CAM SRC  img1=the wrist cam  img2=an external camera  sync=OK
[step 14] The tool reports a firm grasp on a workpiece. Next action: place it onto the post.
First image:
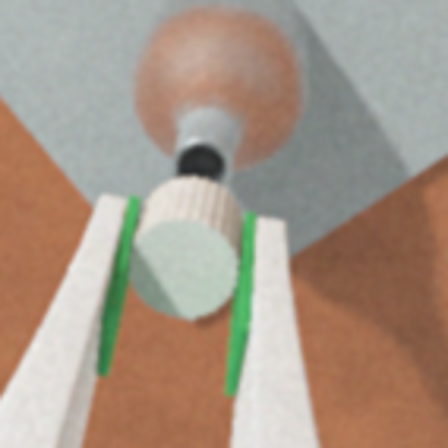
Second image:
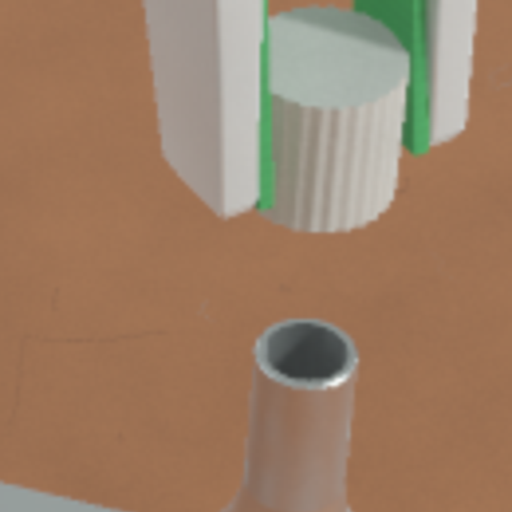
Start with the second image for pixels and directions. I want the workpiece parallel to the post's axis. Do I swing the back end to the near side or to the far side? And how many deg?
0 degrees

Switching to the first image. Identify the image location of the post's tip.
[201, 168]

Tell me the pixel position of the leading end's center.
[192, 224]

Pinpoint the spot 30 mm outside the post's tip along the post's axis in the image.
[185, 234]

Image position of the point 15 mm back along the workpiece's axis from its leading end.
[183, 263]

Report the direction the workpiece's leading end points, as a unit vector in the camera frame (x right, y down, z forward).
[0.19, -0.37, 0.91]

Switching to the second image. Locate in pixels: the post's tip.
[306, 351]

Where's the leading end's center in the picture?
[315, 180]

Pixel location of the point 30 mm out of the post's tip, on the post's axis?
[326, 143]

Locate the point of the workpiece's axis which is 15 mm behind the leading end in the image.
[325, 71]

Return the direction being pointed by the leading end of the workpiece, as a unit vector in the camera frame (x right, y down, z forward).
[-0.07, 0.81, 0.58]

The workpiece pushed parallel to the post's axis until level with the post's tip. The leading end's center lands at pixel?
[299, 351]

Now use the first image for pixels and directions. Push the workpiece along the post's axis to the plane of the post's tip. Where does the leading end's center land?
[204, 171]
